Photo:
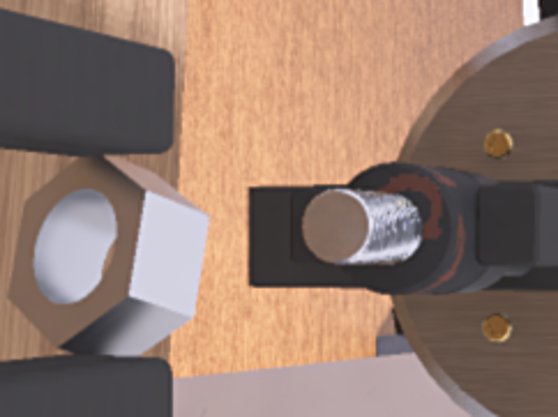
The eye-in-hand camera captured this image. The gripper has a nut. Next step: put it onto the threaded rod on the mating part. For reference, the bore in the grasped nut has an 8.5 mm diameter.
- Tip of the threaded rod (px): [336, 226]
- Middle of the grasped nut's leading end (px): [140, 270]
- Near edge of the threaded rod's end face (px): [371, 226]
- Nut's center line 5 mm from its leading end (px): [92, 252]
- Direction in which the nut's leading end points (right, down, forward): [0.71, 0.25, 0.66]
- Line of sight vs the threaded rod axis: 21°
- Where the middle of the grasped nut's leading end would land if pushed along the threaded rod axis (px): [380, 266]
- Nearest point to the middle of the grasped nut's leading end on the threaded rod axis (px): [84, 214]
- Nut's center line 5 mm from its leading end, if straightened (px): [107, 270]

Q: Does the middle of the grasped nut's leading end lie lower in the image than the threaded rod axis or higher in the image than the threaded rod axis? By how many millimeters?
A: 4 mm lower

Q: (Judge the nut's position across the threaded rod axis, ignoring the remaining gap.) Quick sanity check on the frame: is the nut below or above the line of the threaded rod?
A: Below

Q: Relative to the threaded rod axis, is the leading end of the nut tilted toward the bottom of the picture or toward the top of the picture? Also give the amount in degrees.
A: 14° down

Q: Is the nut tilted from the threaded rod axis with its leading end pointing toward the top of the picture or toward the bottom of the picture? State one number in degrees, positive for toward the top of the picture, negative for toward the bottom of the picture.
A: -14

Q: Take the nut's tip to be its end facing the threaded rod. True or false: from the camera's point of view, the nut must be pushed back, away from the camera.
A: True

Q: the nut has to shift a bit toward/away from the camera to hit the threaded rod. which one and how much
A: away, 5 mm

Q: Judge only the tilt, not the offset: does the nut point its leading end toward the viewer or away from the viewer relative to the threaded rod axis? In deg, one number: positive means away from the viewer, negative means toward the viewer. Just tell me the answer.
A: -18

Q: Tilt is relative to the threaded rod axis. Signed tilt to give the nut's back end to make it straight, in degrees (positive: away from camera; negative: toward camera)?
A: -18°
